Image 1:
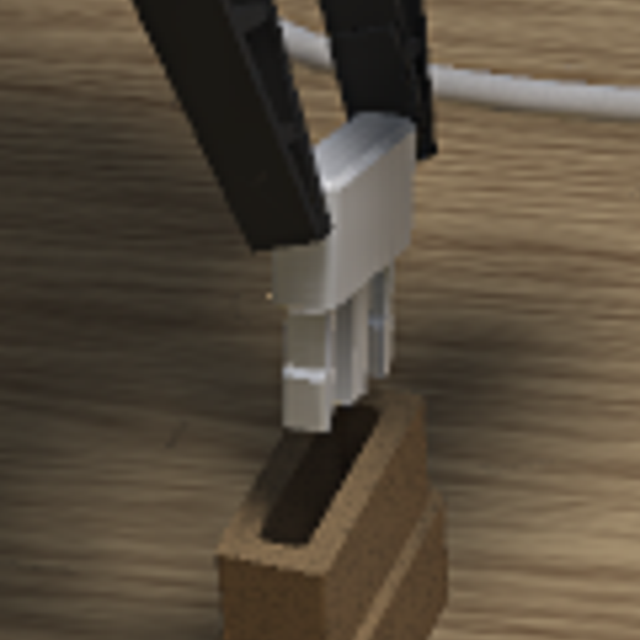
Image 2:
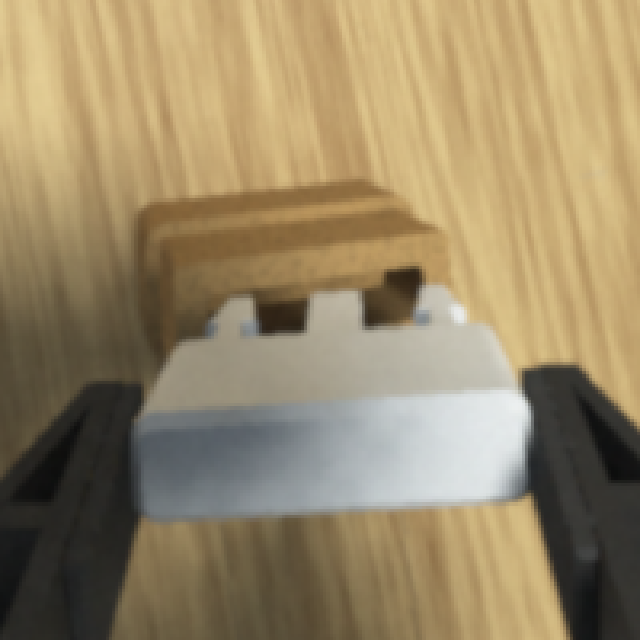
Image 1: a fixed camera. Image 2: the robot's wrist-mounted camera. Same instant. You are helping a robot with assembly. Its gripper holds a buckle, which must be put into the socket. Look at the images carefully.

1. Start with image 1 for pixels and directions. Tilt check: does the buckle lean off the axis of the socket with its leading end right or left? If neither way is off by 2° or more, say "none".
Left
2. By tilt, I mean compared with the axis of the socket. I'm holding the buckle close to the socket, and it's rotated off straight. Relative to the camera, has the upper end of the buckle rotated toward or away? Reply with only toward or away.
away
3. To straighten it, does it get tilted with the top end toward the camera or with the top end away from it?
Top toward
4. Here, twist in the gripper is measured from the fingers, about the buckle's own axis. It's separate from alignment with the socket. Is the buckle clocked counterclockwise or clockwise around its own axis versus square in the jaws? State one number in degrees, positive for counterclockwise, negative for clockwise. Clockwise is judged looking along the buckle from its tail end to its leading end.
1.3
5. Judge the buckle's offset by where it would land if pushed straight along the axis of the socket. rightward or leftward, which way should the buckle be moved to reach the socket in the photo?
leftward
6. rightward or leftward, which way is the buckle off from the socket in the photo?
rightward
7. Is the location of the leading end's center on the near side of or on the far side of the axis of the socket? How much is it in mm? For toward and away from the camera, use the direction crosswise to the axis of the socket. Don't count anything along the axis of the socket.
Far side, 0.3 mm
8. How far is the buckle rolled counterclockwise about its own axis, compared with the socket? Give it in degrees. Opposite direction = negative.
1.3
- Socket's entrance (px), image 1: (321, 473)
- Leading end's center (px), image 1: (337, 398)
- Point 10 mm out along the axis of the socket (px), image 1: (316, 414)
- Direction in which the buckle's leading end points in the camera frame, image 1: [-0.08, 0.87, 0.48]
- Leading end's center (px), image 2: (337, 315)
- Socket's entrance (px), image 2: (321, 306)
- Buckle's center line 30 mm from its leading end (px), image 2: (332, 437)
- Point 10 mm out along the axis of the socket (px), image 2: (344, 330)
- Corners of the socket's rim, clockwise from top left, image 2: (207, 295), (423, 264), (427, 317), (209, 353)
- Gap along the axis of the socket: 12.1 mm
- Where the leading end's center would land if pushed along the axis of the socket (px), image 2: (310, 288)
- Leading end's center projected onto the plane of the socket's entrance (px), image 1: (343, 470)
